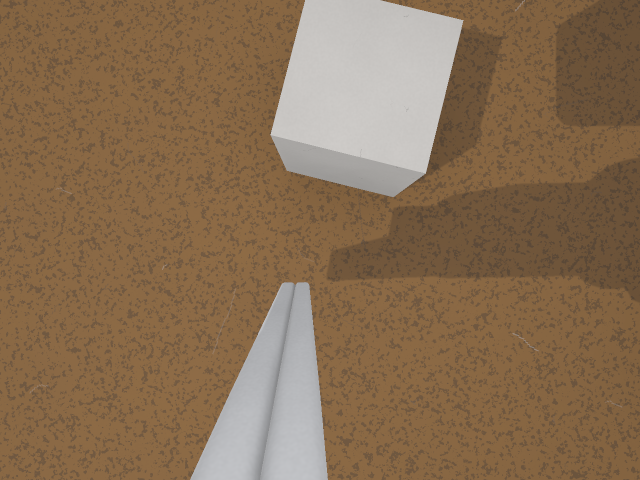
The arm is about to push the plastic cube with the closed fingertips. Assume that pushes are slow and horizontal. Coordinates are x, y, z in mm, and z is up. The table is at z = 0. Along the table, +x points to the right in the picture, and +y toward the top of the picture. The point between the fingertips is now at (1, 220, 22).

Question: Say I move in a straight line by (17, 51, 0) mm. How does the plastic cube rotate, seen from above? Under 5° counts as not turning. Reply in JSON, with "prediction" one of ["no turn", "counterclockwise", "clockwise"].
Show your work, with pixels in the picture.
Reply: The push goes from (296, 295) to (343, 154).
In the picture, it goes mostly up.
The center of mass is at (358, 109).
The push's line passes through the center of mass.
Pushing up, through the center of mass, slides it with almost no turn.
Answer: {"prediction": "no turn"}
